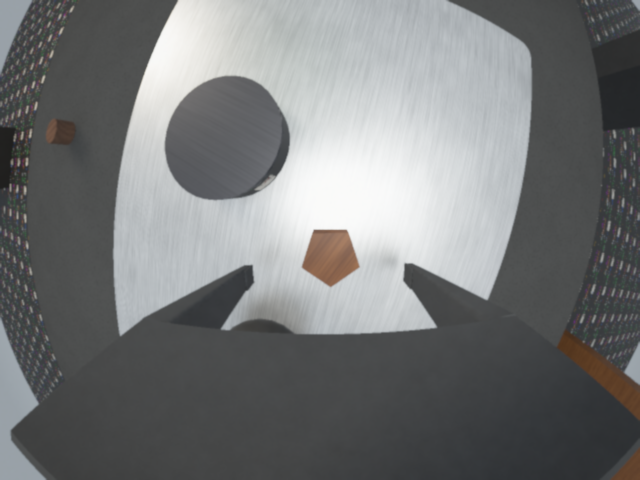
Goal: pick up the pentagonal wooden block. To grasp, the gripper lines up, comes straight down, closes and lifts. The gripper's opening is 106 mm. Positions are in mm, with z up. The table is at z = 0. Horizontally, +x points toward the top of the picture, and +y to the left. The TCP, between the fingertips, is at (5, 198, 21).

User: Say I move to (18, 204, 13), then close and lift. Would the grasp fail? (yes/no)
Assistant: no

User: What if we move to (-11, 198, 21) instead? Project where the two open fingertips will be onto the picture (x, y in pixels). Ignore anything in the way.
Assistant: (256, 294) and (402, 292)

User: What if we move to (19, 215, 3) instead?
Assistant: (238, 247) and (376, 246)

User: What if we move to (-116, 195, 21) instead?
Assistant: (271, 396) and (388, 396)
